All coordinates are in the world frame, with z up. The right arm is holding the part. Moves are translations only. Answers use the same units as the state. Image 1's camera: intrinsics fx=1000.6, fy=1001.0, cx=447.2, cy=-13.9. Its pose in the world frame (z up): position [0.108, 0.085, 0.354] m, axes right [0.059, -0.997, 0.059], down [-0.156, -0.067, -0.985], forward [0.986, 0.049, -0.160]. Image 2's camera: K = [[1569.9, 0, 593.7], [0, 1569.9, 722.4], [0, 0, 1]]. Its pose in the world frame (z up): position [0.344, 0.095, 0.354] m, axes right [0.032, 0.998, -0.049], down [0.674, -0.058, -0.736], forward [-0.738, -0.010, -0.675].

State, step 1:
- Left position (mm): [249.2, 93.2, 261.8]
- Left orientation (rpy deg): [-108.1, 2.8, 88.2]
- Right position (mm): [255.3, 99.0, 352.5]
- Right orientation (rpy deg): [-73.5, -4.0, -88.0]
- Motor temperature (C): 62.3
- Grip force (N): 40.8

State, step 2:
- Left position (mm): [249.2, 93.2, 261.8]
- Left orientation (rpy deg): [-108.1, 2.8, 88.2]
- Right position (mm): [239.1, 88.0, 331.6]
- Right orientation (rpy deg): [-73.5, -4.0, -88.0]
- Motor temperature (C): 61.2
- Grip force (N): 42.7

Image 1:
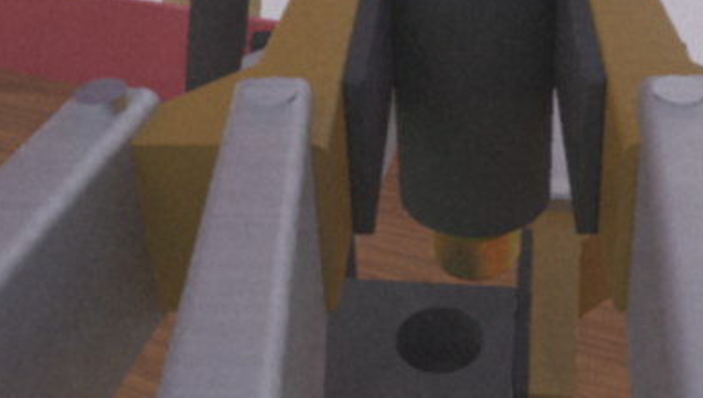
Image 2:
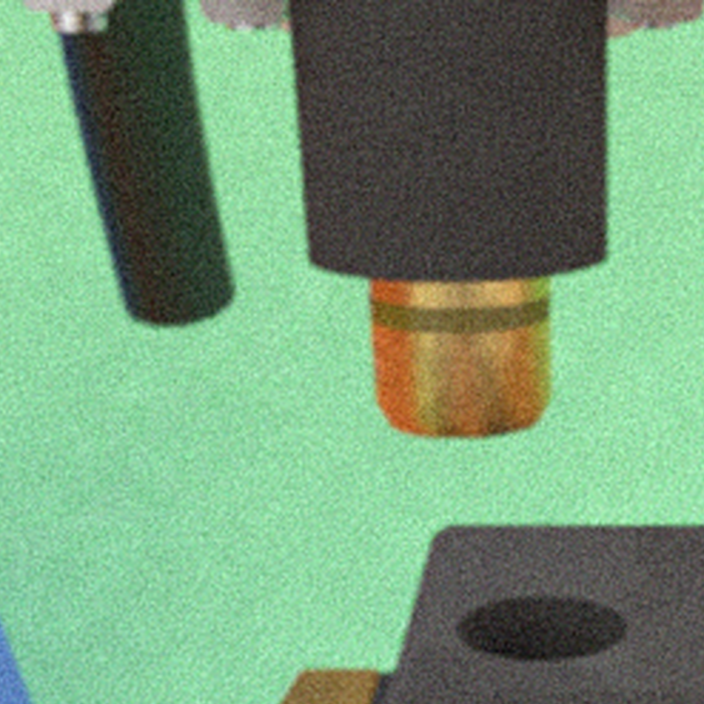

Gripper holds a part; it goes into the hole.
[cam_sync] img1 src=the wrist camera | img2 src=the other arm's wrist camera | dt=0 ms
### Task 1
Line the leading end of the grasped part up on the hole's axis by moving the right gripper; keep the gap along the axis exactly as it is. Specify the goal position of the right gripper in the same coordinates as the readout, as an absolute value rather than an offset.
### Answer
[239.2, 93.4, 331.3]
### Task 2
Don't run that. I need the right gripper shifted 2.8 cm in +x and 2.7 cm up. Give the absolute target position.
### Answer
[267.1, 88.0, 358.6]
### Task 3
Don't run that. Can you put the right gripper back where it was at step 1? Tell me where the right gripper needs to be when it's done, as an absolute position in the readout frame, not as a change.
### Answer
[255.3, 99.0, 352.5]
